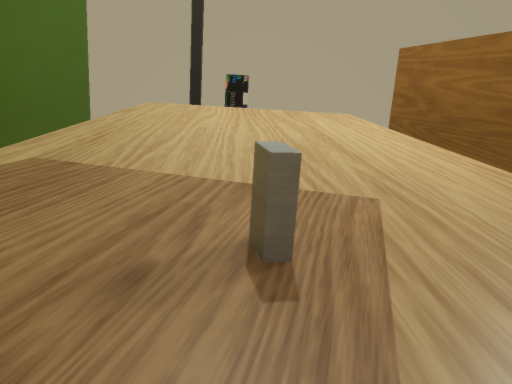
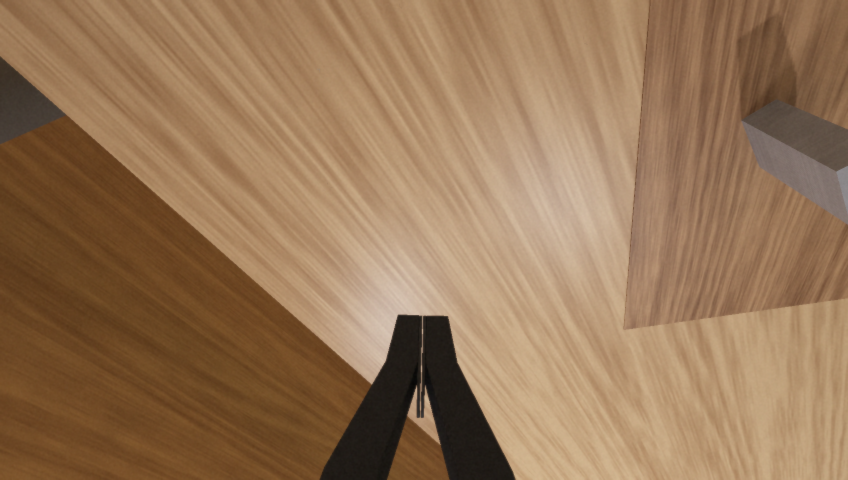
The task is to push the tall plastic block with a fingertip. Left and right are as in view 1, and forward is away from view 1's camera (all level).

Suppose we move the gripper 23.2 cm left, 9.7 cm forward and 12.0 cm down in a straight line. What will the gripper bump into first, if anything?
The tall plastic block
